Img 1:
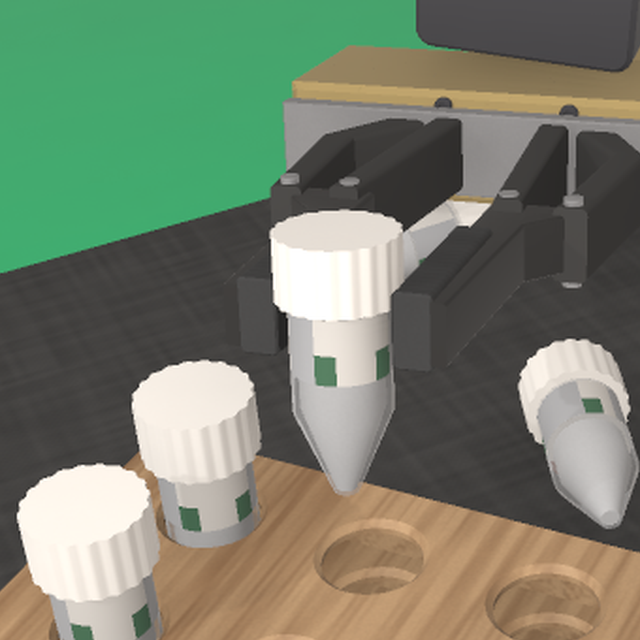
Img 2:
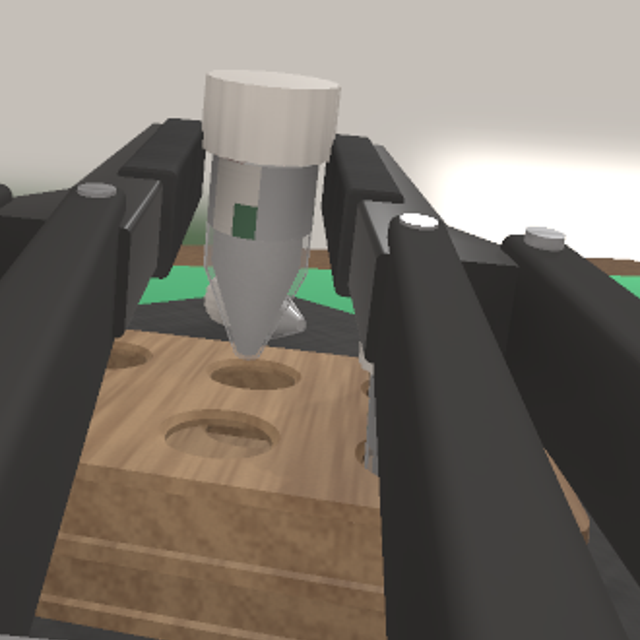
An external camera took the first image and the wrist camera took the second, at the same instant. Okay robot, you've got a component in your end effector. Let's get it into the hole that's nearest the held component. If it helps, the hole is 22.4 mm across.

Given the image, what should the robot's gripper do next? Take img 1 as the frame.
Swing the component's upper end 3° left and 11° to the near side, pivoting on its lower end. Move the component 3.9 mm right and 2.3 mm to the near side. Then guide it straight in.
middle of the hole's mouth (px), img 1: [372, 555]
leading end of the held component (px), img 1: [346, 490]
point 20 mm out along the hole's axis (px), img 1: [364, 482]
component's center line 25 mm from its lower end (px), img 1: [342, 381]
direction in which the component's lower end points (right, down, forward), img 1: [0.02, 0.91, 0.41]
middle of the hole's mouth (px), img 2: [219, 432]
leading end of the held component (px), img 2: [247, 354]
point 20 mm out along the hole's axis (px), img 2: [227, 335]
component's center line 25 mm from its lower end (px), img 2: [258, 239]
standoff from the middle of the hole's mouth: 16.7 mm
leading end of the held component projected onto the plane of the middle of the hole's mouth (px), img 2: [240, 435]
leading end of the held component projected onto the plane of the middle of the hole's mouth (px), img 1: [353, 550]

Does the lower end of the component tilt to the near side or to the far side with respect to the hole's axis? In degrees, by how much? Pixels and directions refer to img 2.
11° to the far side

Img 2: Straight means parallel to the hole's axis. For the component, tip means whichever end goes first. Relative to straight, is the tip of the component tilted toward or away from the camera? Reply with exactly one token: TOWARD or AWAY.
AWAY
